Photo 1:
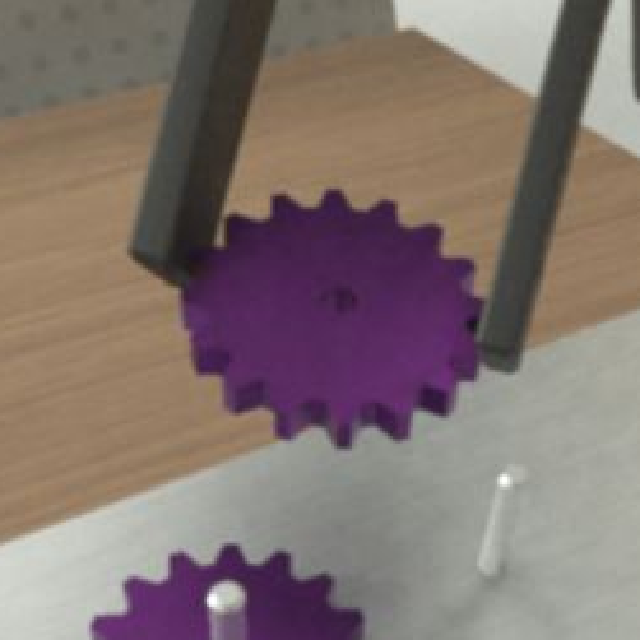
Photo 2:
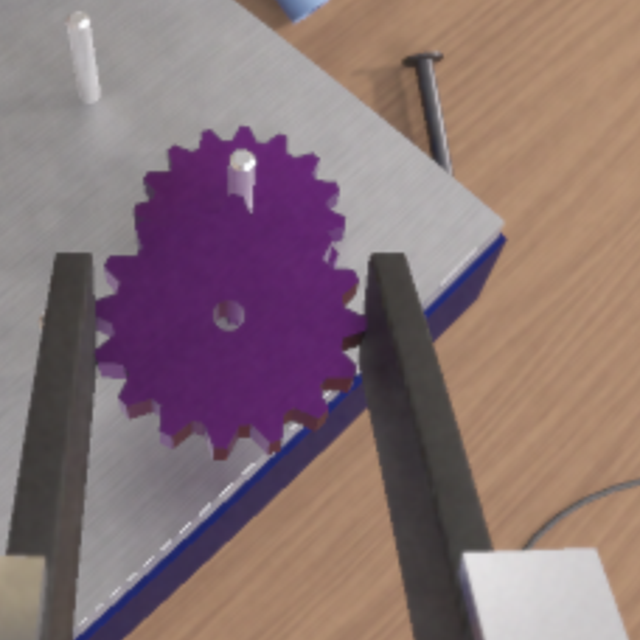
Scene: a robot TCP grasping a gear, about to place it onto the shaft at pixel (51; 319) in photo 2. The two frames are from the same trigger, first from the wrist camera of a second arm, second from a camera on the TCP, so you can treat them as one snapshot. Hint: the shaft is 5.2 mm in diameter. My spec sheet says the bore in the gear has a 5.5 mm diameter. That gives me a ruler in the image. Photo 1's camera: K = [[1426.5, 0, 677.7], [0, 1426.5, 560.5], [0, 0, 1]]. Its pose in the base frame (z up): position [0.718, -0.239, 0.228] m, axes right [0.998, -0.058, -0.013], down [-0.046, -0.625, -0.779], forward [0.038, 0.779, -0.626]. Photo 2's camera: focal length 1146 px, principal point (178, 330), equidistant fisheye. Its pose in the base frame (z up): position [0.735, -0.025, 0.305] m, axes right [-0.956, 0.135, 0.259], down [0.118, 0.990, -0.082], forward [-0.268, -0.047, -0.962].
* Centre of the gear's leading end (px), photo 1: (337, 328)
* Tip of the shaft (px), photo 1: (516, 475)
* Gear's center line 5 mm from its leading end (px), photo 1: (339, 308)
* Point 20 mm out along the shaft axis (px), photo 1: (534, 404)
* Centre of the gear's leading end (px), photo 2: (228, 331)
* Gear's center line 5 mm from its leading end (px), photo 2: (228, 319)
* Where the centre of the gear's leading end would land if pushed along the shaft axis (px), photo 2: (227, 360)
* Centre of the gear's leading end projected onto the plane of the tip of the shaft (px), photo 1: (334, 382)

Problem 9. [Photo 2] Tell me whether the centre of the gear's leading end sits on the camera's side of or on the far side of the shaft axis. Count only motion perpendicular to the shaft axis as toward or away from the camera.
Camera's side

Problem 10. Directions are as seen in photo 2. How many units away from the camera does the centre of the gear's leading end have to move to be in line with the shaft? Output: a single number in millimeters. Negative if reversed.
+13.8

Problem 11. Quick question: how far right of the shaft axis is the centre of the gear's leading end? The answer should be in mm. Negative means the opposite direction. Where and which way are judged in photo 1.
-32.1

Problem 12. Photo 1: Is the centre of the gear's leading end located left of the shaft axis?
Yes
